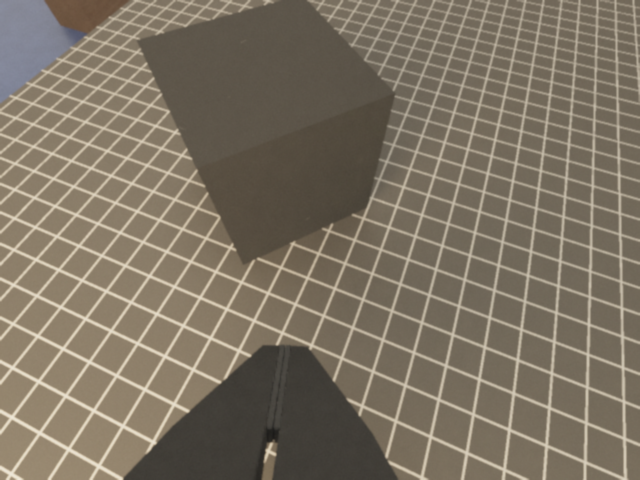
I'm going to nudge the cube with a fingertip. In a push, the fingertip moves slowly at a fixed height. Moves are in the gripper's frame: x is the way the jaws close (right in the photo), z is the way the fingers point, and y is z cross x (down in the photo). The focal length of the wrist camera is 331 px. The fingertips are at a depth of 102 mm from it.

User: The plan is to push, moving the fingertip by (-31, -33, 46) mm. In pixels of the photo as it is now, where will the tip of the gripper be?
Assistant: (218, 197)

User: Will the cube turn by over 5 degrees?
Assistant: Yes.

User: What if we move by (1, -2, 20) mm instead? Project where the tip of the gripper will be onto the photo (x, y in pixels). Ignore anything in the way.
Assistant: (295, 305)

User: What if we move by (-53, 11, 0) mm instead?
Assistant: (124, 371)

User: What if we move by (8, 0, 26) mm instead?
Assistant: (314, 300)

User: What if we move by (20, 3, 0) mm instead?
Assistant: (348, 361)
